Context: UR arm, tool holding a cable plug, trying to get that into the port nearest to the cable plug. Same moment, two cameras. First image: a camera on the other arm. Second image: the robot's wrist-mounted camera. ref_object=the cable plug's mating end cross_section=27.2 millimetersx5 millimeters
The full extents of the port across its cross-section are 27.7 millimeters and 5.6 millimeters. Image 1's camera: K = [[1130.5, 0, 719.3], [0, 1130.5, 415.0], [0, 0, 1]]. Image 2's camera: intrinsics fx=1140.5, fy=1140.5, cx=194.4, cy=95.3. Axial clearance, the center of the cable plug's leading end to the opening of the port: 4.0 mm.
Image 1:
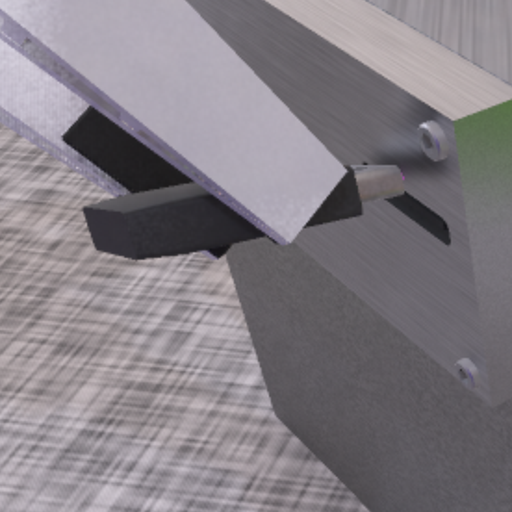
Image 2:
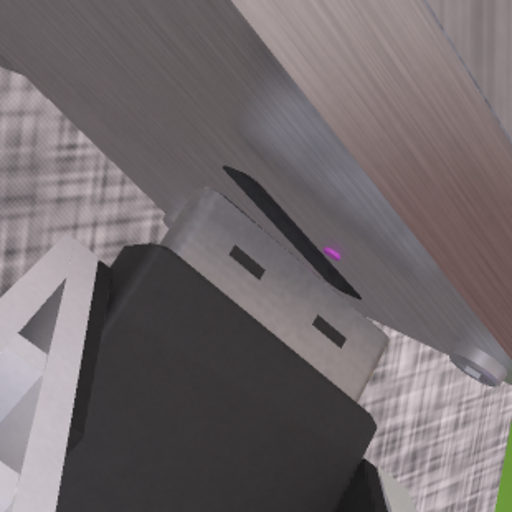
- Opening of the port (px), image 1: (405, 202)
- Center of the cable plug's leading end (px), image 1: (370, 179)
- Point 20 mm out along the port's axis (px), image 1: (302, 244)
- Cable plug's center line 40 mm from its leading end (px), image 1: (128, 228)
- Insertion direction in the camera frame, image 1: [0.72, -0.45, 0.53]
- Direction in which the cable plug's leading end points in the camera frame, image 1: [0.76, -0.31, 0.57]
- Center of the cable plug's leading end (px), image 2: (294, 266)
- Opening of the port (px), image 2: (295, 236)
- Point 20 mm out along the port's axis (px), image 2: (194, 389)
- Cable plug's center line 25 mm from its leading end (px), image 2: (170, 477)
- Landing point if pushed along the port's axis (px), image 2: (314, 235)
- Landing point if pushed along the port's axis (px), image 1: (390, 171)
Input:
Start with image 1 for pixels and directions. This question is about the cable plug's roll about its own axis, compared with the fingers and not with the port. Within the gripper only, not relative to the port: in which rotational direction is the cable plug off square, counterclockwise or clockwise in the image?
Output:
Clockwise
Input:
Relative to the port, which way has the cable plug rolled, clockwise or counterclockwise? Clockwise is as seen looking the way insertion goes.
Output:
Counterclockwise
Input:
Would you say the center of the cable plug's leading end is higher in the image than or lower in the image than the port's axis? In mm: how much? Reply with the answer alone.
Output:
Higher, 5.9 mm
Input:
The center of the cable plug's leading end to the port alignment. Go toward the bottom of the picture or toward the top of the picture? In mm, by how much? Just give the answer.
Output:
Down, 5.9 mm
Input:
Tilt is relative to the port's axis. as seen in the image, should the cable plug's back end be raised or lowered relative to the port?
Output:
it should be lowered.
